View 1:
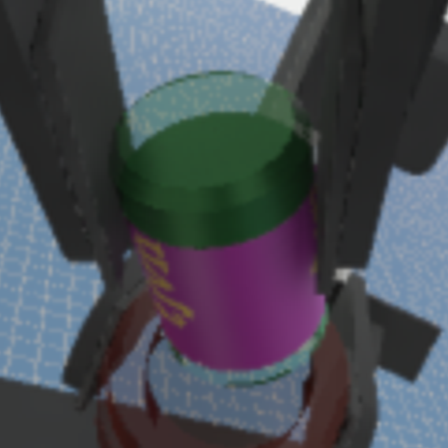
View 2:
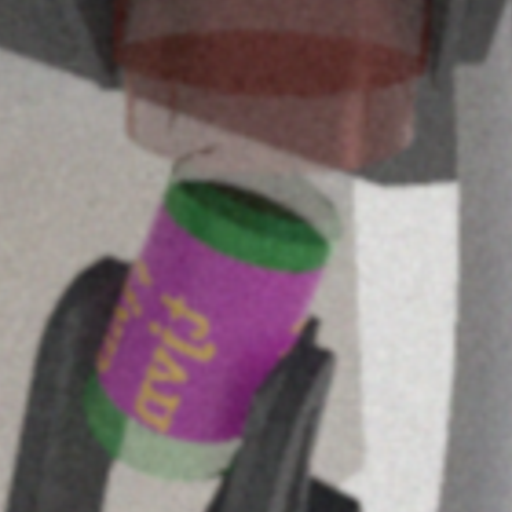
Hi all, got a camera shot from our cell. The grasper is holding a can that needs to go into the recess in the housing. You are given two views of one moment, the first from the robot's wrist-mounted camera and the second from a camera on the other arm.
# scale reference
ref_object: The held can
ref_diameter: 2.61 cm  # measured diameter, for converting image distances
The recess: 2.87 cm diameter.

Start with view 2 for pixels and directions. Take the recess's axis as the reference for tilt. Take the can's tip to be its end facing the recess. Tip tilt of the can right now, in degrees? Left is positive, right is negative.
-19°

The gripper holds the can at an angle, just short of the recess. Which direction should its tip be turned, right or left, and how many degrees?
Left, 19 degrees

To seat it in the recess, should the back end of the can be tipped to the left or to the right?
right

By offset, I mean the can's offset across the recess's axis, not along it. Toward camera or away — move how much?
4.0 mm away from the camera.

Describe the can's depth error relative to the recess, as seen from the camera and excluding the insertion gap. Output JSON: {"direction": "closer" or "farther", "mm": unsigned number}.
{"direction": "closer", "mm": 4.0}
